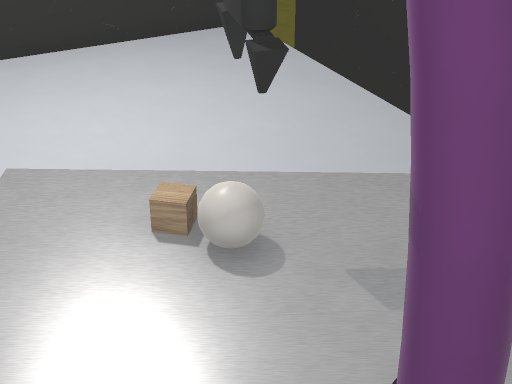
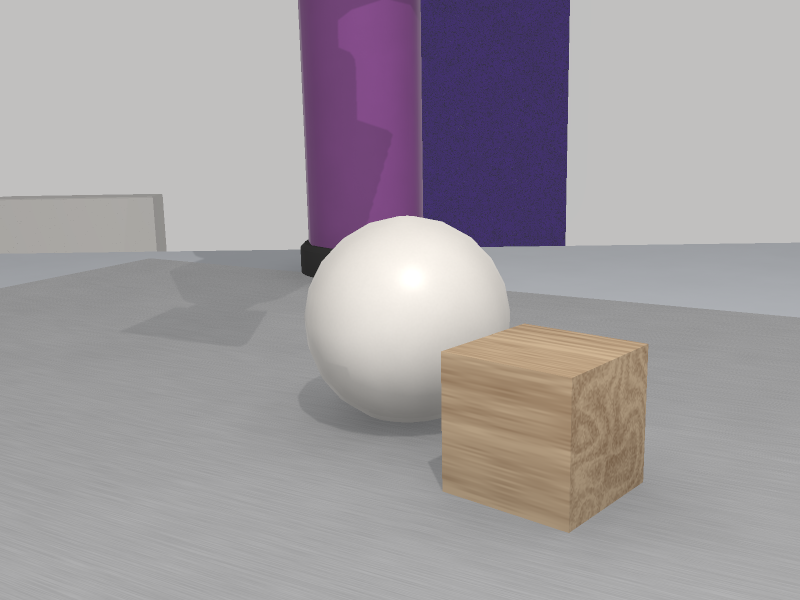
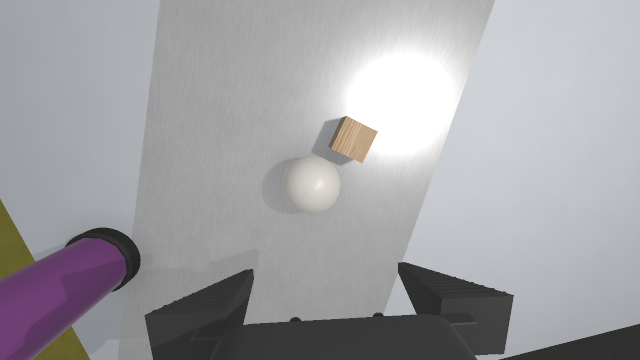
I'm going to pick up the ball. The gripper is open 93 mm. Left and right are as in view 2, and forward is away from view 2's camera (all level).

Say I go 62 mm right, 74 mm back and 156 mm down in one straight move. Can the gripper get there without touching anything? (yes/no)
yes
